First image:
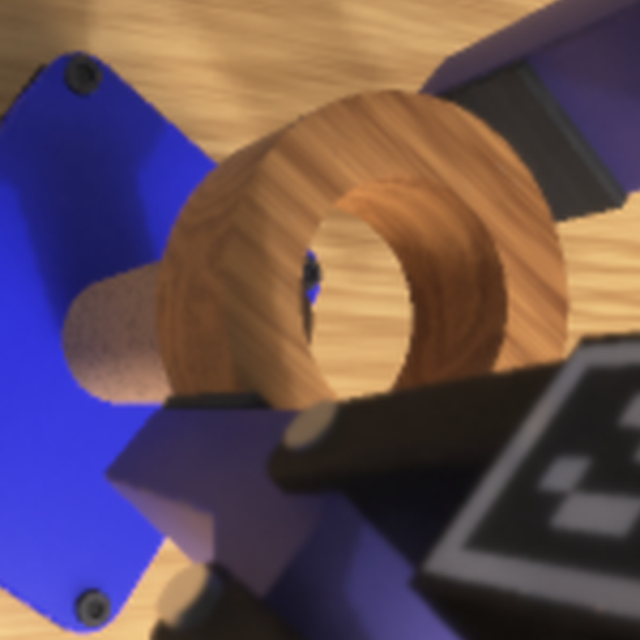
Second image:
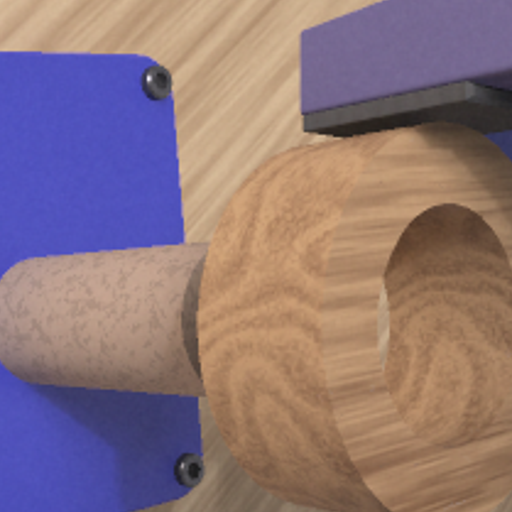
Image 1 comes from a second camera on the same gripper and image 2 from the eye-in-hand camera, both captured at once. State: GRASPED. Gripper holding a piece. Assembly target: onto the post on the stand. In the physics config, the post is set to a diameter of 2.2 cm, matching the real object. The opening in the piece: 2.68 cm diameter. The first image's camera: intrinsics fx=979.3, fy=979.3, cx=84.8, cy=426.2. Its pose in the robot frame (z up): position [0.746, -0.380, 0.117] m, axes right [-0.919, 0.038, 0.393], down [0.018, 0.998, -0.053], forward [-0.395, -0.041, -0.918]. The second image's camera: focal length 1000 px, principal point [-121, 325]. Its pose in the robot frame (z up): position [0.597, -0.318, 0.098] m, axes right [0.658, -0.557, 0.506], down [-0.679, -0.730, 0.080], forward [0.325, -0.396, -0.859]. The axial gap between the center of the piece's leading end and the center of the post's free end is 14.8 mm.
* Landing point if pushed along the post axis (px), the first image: [258, 326]
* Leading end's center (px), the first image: [321, 315]
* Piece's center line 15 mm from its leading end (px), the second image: [443, 325]
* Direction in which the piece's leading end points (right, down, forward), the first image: [-0.35, -0.01, 0.94]
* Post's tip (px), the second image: [238, 319]
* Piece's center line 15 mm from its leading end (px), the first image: [402, 302]
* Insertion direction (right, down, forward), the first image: [-0.35, -0.01, 0.94]
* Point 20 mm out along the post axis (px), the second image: [374, 318]
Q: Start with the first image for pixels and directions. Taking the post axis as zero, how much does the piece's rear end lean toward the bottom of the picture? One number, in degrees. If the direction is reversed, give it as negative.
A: 0
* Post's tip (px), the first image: [243, 318]
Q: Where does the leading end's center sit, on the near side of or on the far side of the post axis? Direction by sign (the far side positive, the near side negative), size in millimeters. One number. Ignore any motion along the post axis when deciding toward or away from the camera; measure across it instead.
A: 2
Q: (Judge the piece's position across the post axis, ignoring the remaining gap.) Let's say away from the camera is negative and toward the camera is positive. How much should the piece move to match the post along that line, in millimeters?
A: +2 mm
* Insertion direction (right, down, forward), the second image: [-0.50, 0.00, 0.87]
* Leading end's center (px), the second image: [323, 325]
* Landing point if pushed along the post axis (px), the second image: [226, 325]
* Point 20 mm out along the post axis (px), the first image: [330, 303]
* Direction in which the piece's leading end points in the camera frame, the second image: [-0.50, 0.00, 0.87]
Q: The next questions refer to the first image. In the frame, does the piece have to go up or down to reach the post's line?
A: It has to go up in the frame.
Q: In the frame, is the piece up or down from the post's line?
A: It's down from the line in the frame.
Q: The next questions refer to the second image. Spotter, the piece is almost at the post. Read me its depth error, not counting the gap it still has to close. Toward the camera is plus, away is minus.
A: +2 mm
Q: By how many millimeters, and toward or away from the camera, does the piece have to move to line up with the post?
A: 2 mm away from the camera.
